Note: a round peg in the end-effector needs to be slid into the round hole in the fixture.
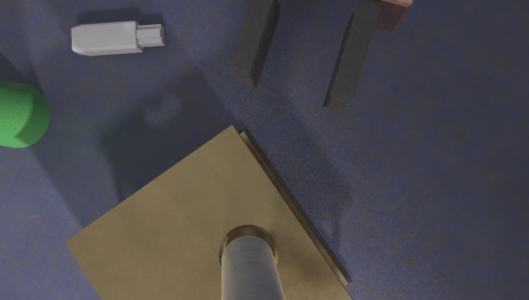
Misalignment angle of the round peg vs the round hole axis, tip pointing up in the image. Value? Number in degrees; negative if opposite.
+12
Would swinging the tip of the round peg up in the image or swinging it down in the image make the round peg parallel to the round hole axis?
Down
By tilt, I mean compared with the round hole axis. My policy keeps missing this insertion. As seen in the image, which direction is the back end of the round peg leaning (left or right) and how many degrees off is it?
Right, 9 degrees
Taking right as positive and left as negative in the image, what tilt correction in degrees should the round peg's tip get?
9°
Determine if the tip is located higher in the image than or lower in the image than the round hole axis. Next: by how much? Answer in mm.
0 mm
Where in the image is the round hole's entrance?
(248, 254)
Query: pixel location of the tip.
(247, 258)
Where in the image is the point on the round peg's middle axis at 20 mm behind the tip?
(250, 279)
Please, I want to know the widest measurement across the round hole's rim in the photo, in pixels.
53
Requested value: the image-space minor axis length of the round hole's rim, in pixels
51
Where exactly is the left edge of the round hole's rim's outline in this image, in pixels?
(222, 254)
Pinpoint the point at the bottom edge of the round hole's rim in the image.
(248, 281)
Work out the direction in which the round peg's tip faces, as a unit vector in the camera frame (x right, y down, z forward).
[-0.10, -0.18, 0.98]
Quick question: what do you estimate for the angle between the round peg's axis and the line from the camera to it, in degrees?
26
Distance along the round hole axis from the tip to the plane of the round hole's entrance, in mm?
Hard to tell when looking along the axis: roughly 0 to 18 mm. A look from the side would help.
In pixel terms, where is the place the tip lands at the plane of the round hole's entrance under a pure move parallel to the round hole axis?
(248, 255)
